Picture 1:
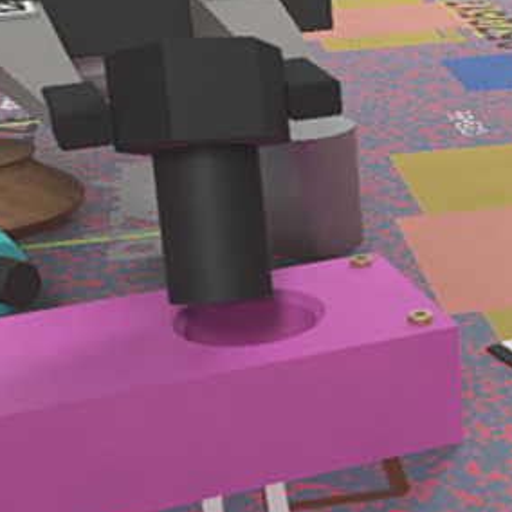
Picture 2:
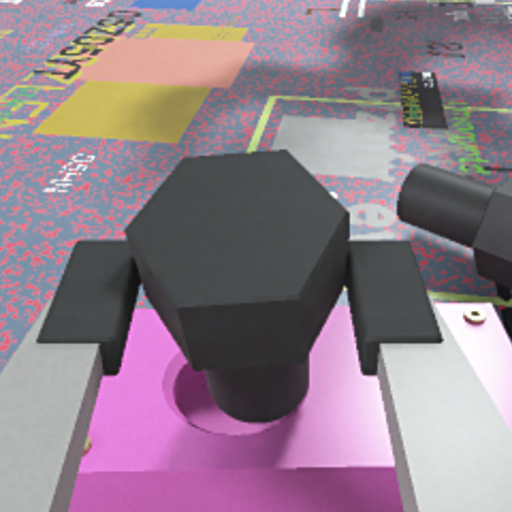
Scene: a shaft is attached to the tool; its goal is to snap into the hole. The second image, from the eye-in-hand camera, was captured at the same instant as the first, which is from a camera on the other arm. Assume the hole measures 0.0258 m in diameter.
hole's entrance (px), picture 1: [249, 316]
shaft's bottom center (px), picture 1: [221, 299]
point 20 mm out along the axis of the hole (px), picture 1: [238, 217]
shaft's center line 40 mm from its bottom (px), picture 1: [198, 88]
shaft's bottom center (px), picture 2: [258, 375]
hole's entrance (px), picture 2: [236, 379]
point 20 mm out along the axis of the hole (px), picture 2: [234, 300]
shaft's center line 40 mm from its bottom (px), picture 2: [240, 249]
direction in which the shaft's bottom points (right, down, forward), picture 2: [0.07, 0.66, 0.75]
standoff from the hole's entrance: 3.4 mm
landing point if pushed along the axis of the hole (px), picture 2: [258, 388]
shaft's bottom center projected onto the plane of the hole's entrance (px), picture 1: [223, 315]

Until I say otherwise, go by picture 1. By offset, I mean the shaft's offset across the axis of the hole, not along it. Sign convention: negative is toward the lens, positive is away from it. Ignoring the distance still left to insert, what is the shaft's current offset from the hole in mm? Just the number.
1.7

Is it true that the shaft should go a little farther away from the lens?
No

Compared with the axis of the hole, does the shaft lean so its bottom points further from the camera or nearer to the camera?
nearer
